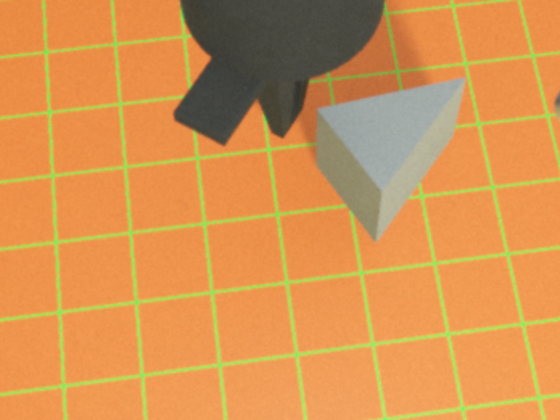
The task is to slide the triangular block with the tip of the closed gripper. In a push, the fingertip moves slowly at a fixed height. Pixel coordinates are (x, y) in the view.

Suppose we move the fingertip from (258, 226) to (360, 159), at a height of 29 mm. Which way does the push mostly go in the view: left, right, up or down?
right

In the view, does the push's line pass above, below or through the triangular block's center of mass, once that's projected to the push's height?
Through it

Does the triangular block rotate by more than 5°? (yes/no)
no
